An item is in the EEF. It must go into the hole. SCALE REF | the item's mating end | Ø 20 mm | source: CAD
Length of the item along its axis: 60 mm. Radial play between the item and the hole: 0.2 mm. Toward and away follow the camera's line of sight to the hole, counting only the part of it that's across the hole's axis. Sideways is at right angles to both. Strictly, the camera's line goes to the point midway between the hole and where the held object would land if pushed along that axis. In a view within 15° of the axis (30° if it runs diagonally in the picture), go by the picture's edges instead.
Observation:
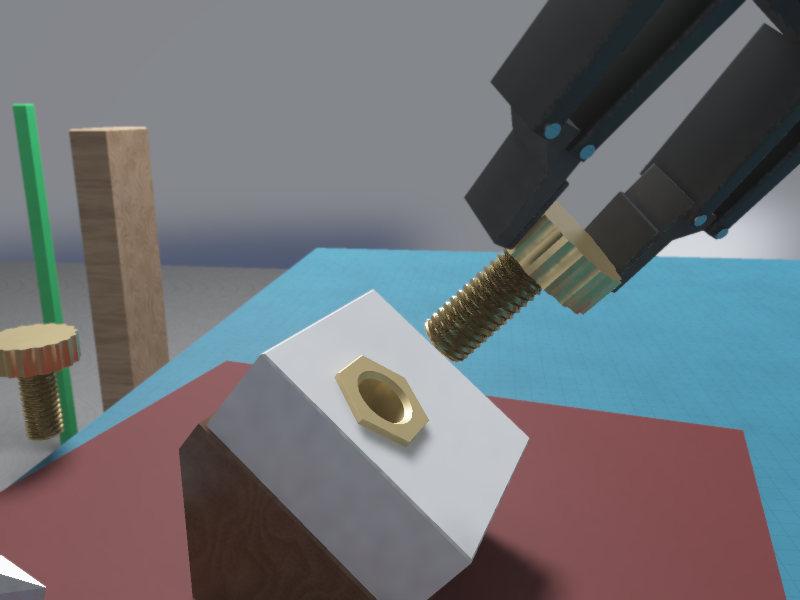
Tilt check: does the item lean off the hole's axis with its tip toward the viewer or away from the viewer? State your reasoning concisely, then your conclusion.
Tip at (443,342)
50 mm back along its center line: (548,247)
If it were straight, that would be at (537,240)
The difference has a component of 3.0 px away from the viewer
At about 0.77 px/mm, that's 3.0 / 0.77 = 3.9 mm
Its rear end leans asin(3.9 / 50) = 4° that way, so its tip points toward the viewer
=> toward
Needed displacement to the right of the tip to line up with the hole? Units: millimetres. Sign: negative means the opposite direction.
-1.8
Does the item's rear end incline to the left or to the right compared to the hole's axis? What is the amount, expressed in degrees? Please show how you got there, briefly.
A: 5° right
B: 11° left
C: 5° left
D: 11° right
Tip at (443,342)
50 mm back along its center line: (548,247)
If it were straight, that would be at (537,240)
The difference has a component of 12.9 px to the right
At about 3.07 px/mm, that's 12.9 / 3.07 = 4.2 mm
Its rear end leans asin(4.2 / 50) = 5° that way, so its tip points to the left
=> A
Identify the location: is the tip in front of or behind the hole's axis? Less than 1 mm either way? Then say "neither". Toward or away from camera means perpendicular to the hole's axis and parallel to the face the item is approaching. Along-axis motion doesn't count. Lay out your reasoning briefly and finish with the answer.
Tip at (443,342), hole at (385,396)
Gap along the axis ≈ 27.5 mm
Pushed straight in, it lands at (397,390)
Its miss has a component of 13.0 px away from the viewer
Scale that way ≈ 1.43 px/mm
Offset = 13.0 / 1.43 = 9.1 mm
=> behind
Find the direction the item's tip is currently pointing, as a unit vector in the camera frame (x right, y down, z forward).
[-0.67, 0.64, 0.36]
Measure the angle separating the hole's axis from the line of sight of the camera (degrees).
58
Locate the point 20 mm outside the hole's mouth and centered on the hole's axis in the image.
(418,360)
